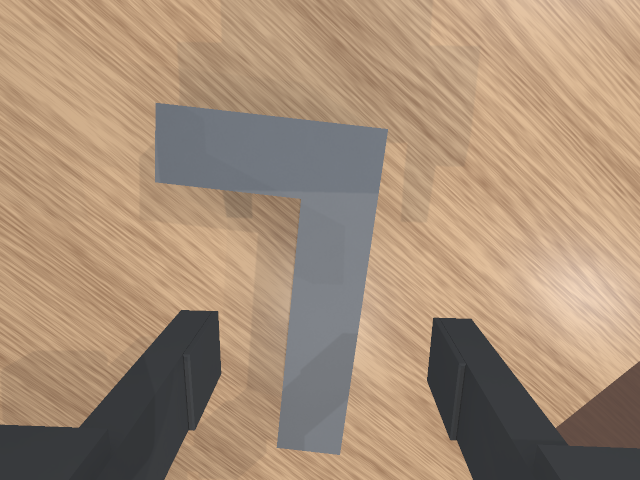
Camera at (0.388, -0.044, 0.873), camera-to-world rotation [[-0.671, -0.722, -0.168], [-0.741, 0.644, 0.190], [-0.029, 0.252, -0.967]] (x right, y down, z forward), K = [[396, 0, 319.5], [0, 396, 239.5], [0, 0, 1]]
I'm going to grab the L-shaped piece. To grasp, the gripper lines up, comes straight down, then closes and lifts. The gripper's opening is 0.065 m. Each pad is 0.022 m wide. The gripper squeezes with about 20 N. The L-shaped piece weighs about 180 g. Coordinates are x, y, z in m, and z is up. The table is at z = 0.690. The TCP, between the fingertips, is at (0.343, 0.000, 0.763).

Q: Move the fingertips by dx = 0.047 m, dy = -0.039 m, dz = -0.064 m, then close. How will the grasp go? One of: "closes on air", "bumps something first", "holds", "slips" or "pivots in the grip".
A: bumps something first

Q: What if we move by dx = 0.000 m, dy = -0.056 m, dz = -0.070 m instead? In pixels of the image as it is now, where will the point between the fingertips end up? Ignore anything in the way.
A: (418, 194)

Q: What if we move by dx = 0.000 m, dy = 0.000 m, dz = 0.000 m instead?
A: (323, 347)
